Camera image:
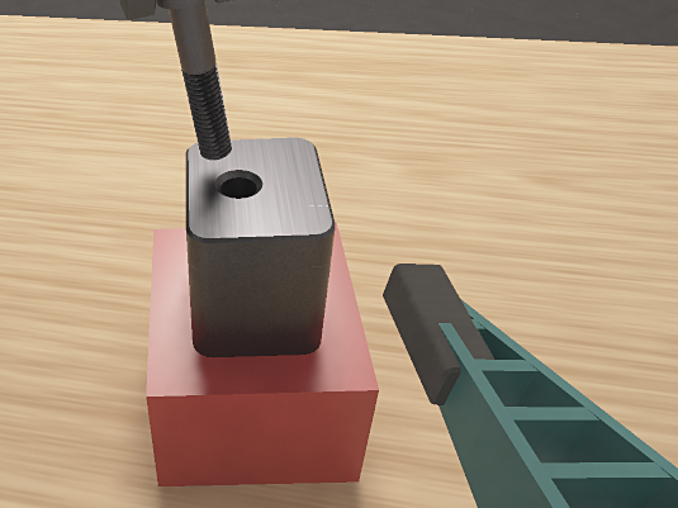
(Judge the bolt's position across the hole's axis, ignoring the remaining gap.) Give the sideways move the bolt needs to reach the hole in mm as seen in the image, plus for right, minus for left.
+8 mm
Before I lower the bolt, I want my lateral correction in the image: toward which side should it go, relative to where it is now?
The right.
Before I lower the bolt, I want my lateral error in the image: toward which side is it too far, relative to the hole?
The left.
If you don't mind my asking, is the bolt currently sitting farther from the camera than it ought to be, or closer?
farther
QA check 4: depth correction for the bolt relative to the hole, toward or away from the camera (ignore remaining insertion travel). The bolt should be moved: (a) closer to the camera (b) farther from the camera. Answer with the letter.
a
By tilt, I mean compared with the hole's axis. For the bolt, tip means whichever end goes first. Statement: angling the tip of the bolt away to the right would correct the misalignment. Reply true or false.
false
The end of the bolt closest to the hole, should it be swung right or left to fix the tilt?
It should be swung left.
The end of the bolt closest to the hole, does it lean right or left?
It leans right.
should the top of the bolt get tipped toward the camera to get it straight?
no
